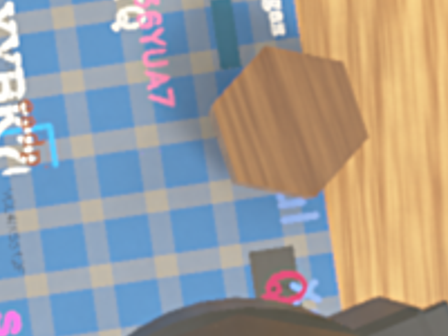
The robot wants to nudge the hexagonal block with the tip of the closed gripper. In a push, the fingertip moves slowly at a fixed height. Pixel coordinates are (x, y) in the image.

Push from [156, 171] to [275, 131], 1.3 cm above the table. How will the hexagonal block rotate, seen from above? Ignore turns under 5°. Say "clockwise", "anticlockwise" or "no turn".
no turn

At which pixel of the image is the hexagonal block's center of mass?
[286, 124]
